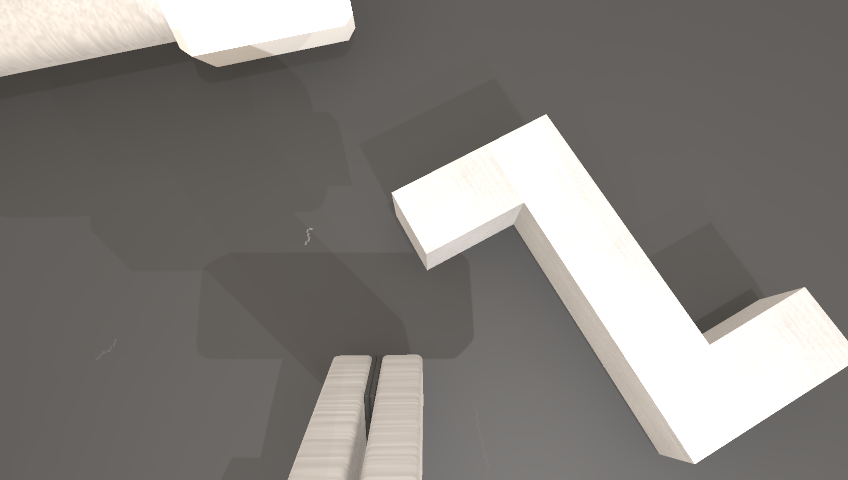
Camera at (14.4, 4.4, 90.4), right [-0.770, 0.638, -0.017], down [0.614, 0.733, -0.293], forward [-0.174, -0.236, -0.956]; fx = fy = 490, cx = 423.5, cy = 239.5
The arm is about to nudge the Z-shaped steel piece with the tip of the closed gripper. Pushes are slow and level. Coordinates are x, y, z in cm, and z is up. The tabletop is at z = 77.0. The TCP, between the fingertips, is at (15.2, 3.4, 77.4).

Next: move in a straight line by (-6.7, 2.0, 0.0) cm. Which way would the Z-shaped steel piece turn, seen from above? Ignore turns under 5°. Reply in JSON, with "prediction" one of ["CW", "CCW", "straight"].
{"prediction": "straight"}

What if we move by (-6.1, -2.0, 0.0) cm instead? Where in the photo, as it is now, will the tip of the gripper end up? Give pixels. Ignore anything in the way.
(501, 182)

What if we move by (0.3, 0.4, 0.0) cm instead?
(381, 400)
